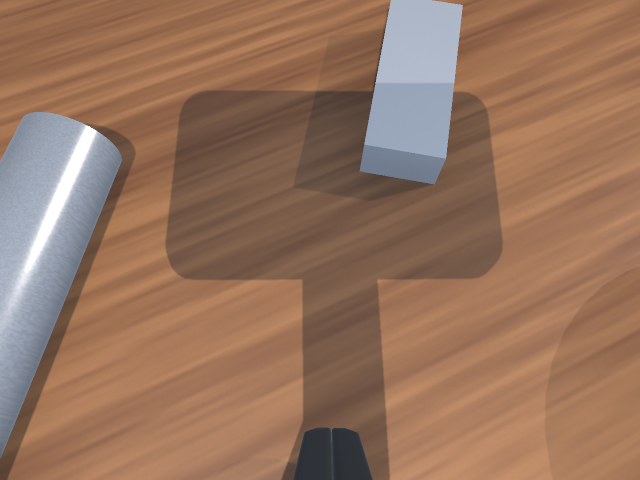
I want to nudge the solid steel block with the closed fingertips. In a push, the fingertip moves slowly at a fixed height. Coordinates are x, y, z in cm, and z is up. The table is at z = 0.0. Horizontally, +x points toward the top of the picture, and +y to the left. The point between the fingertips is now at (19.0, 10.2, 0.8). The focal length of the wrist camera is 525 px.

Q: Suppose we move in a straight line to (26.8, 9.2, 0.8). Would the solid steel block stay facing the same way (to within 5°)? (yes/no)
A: no
